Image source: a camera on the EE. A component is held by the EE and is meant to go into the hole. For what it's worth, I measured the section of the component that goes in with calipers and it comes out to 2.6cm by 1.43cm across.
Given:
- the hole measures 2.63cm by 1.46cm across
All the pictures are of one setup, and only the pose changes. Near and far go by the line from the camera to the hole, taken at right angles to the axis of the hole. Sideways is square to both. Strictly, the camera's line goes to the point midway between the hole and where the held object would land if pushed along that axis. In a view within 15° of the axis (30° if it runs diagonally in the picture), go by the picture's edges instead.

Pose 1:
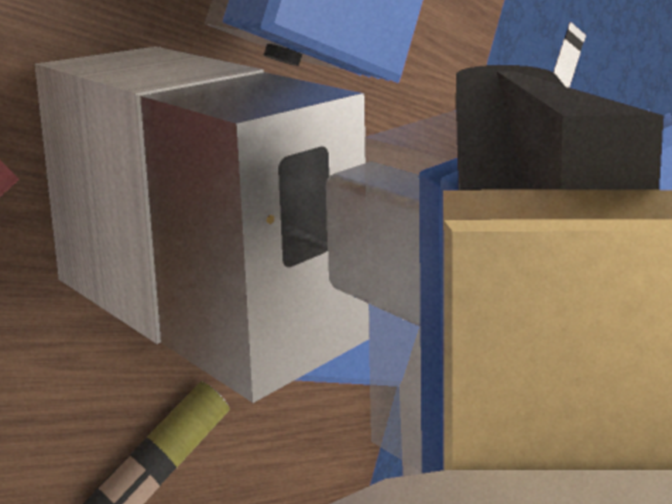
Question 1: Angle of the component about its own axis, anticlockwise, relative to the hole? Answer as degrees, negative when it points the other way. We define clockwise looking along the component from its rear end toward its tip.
0
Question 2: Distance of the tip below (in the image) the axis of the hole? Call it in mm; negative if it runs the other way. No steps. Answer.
0.0
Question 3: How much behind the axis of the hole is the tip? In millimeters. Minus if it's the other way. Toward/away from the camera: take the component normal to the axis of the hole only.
0.0
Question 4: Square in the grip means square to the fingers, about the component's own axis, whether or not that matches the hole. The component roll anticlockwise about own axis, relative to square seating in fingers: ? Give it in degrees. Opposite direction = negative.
0

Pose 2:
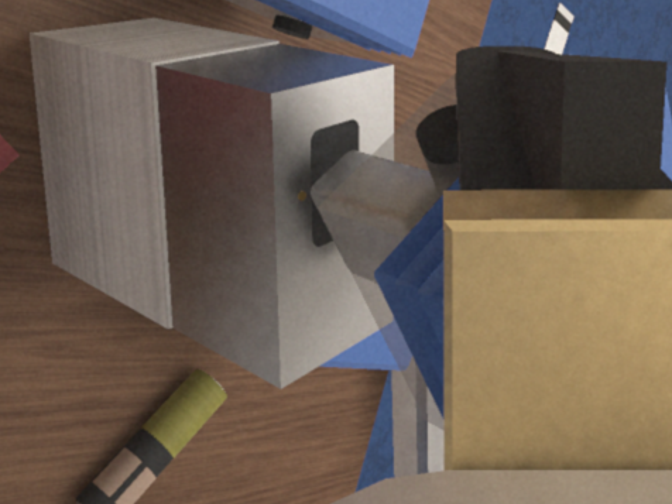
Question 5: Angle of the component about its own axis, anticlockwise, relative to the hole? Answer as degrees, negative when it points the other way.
26
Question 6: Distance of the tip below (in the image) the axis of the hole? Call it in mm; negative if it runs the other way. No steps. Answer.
4.9
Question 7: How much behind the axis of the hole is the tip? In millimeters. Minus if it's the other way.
2.8
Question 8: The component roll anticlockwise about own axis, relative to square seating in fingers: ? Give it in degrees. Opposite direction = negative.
26

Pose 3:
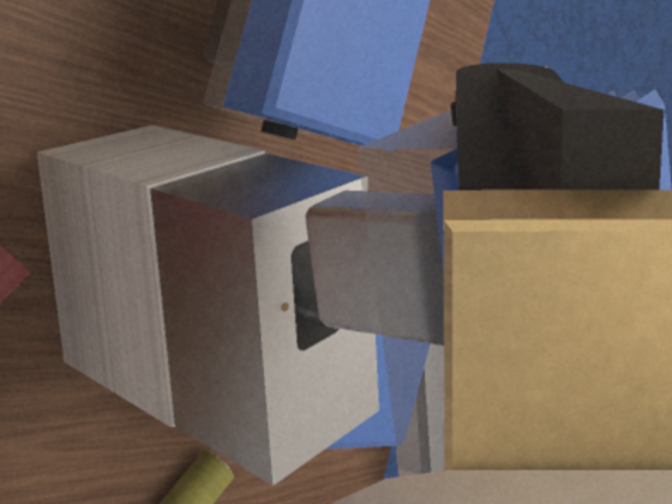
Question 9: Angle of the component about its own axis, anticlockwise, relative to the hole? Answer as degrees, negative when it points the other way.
0
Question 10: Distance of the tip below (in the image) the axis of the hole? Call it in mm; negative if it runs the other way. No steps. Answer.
-8.0
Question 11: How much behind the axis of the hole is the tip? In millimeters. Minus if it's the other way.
-17.3
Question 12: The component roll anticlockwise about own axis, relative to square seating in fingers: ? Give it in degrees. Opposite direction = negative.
-1

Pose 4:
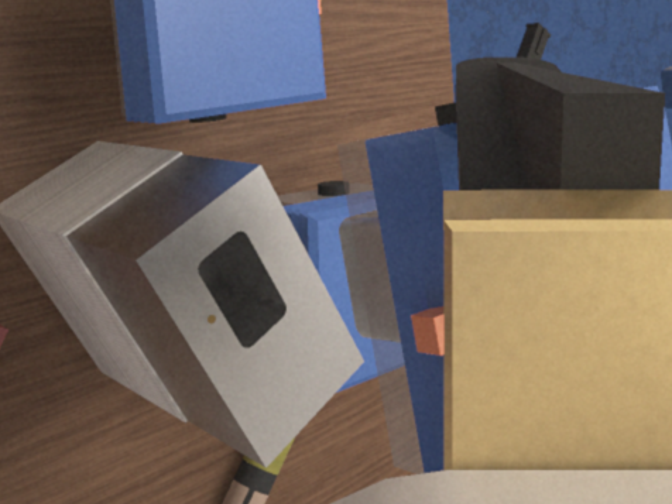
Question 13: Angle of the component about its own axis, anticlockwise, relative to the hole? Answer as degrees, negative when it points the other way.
-25
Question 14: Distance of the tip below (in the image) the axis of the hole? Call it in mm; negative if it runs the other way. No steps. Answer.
-11.9
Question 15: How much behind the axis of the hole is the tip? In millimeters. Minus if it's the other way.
8.8
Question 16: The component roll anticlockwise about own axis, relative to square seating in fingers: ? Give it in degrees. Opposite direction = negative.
-2

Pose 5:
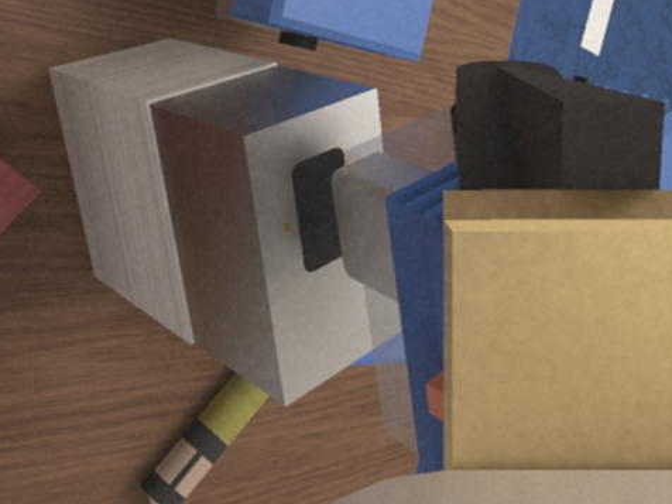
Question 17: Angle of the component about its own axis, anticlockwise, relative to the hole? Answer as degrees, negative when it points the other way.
2
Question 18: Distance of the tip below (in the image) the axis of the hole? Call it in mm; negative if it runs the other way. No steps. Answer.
-2.3
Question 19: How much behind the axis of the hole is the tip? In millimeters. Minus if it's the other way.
3.2
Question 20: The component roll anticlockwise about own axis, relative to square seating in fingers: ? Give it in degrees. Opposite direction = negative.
8

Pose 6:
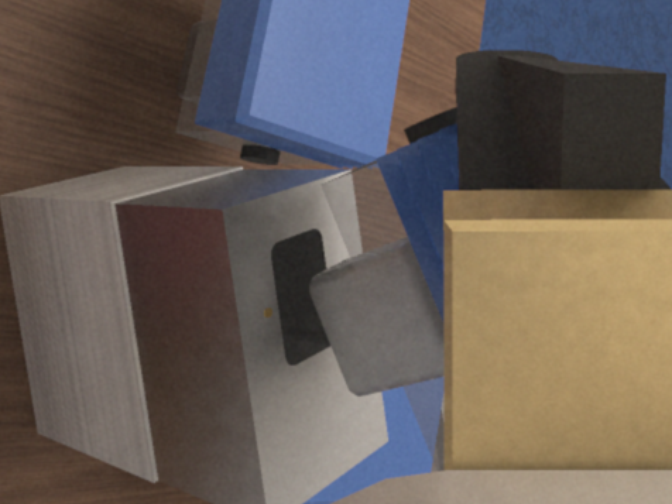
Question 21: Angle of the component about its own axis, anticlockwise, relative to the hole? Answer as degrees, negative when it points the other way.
2
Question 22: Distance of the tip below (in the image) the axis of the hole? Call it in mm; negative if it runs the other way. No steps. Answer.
4.8
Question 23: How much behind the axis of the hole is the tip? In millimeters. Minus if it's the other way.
6.9
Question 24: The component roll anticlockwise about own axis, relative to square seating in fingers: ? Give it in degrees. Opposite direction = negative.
-3

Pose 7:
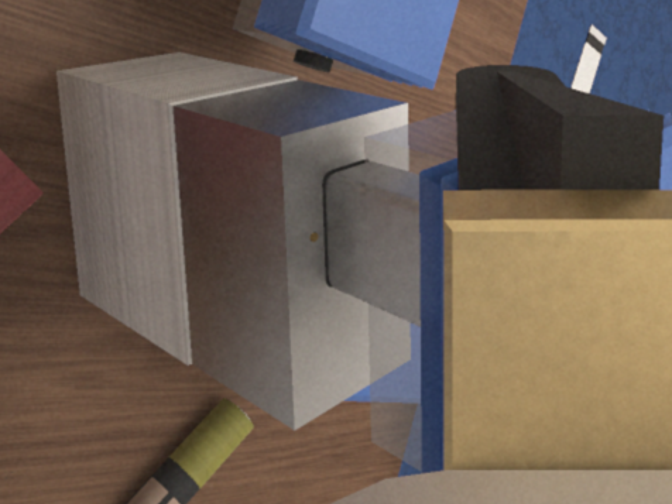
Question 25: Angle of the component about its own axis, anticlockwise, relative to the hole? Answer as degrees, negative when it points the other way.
0
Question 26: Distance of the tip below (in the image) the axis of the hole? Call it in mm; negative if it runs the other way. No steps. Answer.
0.0
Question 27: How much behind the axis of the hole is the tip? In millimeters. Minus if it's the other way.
0.0
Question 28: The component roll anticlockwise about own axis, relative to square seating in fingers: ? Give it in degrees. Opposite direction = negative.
0

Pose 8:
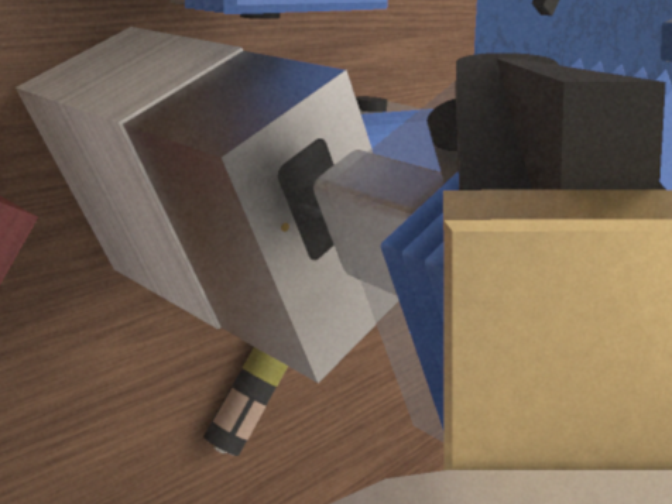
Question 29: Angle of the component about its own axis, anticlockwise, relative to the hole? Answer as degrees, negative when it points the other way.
0
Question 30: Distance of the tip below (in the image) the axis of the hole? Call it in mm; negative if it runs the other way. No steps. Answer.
0.0
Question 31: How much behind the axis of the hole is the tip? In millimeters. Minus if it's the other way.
0.0
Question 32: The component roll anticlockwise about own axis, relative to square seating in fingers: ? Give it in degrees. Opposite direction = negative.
20
